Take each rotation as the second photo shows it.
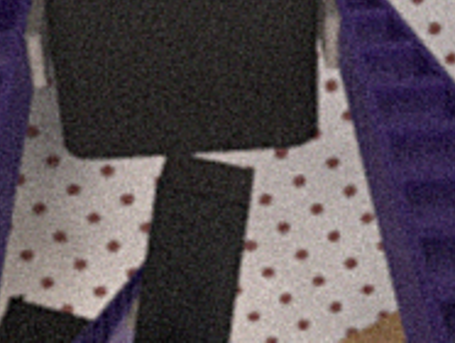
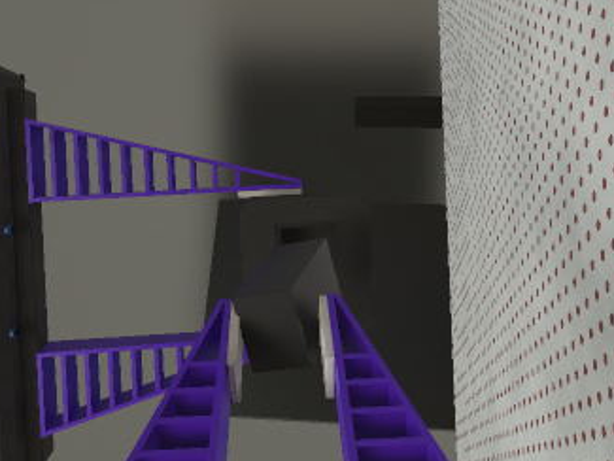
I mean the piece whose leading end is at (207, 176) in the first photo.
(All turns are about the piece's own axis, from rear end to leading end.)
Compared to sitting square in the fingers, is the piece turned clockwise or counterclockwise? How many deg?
counterclockwise, 12 degrees
